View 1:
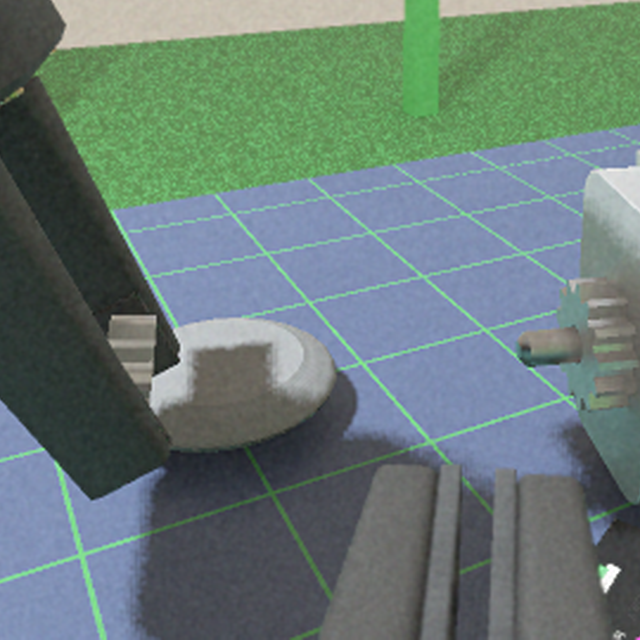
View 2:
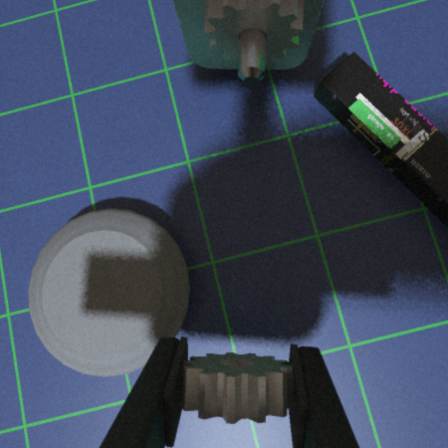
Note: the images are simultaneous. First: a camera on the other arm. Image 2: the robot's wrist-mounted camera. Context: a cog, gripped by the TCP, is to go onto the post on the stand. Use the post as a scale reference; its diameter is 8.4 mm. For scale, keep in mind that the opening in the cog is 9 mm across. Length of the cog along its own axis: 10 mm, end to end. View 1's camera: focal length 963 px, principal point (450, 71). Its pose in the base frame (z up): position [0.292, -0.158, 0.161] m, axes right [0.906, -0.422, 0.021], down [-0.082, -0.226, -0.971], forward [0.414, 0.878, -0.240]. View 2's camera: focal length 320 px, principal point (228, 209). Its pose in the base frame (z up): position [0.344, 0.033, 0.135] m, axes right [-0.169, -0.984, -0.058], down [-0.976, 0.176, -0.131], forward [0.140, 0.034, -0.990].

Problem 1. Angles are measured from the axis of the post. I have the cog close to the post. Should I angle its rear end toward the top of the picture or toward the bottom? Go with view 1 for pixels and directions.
Bottom
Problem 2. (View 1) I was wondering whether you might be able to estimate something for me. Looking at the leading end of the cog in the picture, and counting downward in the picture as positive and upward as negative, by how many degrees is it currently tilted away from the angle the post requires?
+5°
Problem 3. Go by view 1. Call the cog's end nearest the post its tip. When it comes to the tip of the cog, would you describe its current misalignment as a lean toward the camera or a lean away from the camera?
Away
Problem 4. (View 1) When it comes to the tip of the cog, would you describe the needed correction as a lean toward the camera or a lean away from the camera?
Toward
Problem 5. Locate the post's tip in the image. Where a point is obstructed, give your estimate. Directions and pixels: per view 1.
(517, 350)
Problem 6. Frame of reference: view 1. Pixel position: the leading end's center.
(151, 387)
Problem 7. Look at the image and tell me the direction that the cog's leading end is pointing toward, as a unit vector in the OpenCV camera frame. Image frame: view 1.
[0.96, 0.07, 0.27]
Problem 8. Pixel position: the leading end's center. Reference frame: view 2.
(237, 362)
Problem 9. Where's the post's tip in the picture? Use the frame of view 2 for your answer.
(251, 80)
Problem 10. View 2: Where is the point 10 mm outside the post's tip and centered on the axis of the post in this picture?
(249, 110)
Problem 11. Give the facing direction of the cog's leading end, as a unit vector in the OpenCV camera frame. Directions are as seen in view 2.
[0.02, -0.97, 0.24]
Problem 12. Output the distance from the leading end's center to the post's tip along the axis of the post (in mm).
84 mm
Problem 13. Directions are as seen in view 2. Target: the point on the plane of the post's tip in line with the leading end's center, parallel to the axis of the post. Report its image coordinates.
(249, 81)
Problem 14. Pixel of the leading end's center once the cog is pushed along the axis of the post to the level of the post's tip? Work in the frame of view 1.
(517, 351)
